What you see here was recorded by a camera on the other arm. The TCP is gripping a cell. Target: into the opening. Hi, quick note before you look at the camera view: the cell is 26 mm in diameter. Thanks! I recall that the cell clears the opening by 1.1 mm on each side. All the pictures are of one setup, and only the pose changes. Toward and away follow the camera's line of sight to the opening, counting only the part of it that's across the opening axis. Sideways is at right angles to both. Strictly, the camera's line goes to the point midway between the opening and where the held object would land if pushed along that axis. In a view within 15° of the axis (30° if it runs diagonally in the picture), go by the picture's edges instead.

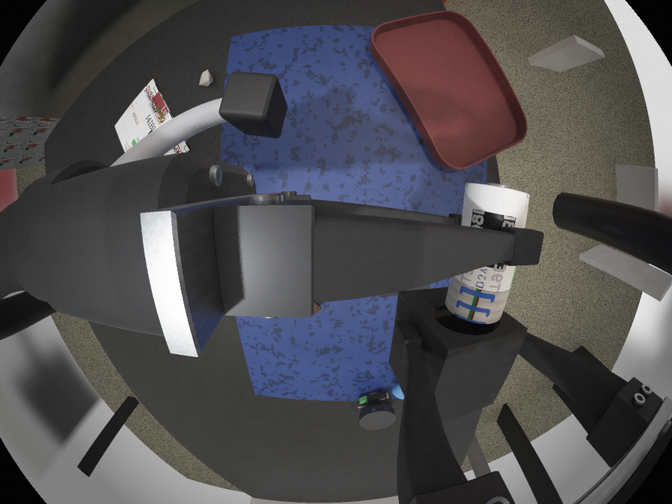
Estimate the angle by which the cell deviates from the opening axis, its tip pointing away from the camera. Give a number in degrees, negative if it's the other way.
0

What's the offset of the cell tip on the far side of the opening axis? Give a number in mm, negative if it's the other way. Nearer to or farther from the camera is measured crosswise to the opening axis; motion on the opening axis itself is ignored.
2.1

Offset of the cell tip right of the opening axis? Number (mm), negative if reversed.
2.5
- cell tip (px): [473, 308]
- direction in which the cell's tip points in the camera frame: [-0.05, 0.96, 0.29]

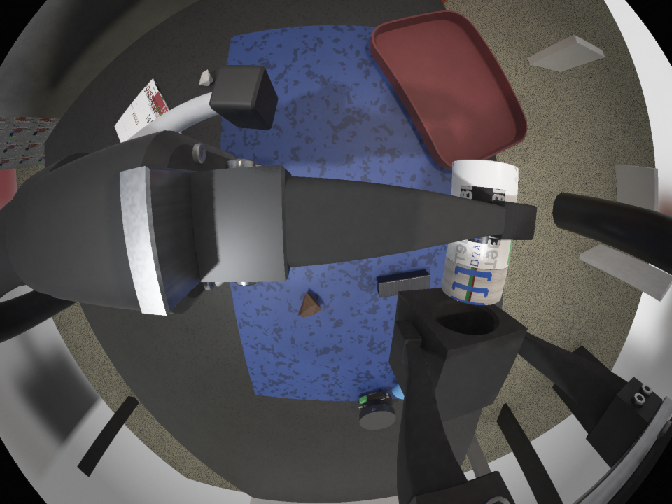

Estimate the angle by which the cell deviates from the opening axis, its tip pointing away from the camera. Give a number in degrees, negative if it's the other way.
0

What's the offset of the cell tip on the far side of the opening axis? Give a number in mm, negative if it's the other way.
0.0

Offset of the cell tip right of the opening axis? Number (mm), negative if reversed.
0.0
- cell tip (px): [471, 291]
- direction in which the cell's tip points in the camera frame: [-0.01, 0.97, 0.26]

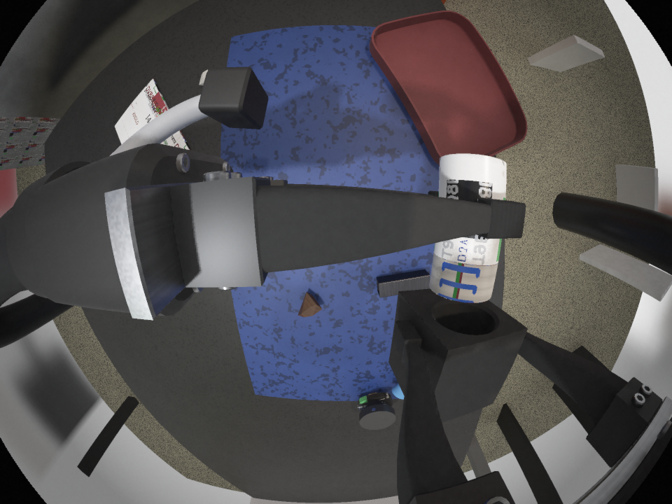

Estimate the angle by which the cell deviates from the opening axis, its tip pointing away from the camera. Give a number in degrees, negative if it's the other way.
-3

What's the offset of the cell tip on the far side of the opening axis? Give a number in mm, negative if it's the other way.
-3.5

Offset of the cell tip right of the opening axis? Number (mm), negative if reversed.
-4.6
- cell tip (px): [460, 290]
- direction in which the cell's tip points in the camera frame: [-0.03, 0.98, 0.22]

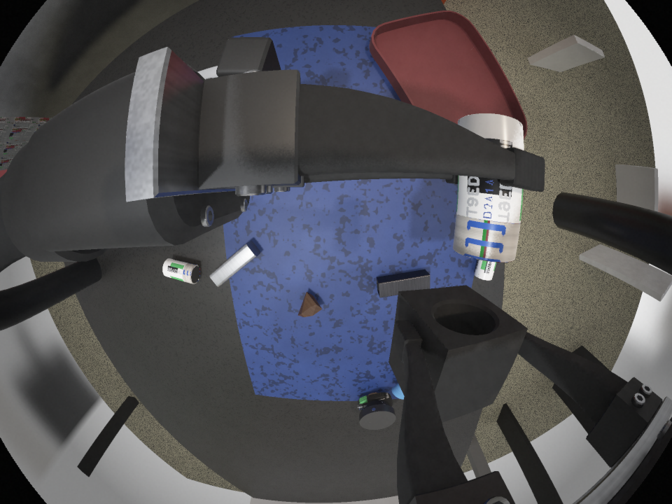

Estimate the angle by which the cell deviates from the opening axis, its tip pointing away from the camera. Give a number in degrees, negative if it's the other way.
0

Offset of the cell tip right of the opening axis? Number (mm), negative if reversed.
2.3
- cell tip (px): [483, 253]
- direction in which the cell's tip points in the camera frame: [-0.01, 0.97, 0.26]

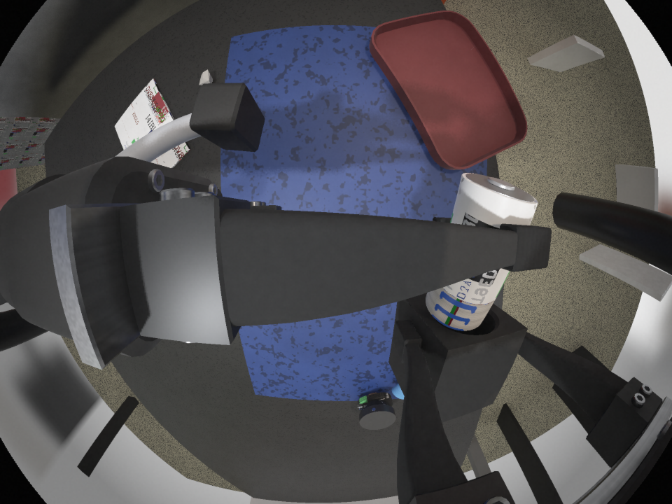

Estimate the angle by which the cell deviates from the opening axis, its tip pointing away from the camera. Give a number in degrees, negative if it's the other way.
14

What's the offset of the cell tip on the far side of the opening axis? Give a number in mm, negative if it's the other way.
-4.7

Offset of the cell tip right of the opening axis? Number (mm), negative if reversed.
-5.3
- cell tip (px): [455, 306]
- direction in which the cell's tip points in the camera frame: [-0.04, 0.84, 0.54]
